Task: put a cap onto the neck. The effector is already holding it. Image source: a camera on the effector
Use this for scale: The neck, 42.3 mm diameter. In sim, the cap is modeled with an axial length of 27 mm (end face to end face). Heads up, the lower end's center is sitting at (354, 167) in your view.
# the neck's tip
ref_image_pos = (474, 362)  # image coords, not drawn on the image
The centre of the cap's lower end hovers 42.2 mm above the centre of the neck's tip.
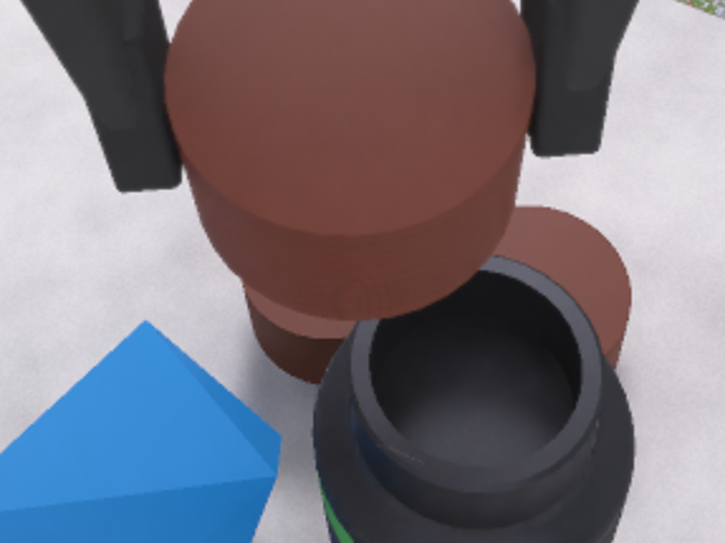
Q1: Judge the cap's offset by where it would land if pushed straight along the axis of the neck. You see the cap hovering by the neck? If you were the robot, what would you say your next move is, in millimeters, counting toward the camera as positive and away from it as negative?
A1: +10.0 mm
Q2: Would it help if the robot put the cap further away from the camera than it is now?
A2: No
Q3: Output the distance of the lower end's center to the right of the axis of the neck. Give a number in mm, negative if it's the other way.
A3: -17.7
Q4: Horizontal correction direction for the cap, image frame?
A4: right
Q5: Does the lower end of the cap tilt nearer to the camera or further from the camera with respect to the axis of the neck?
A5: further
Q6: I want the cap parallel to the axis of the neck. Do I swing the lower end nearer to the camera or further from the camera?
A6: nearer
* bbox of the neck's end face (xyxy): [351, 254, 601, 484]
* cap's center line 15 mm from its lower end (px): (351, 114)
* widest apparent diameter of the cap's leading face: 324 px
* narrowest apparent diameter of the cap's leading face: 286 px
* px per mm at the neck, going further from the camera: 5.7
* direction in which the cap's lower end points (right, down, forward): [0.07, 0.56, 0.83]
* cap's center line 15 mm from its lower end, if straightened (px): (348, 104)
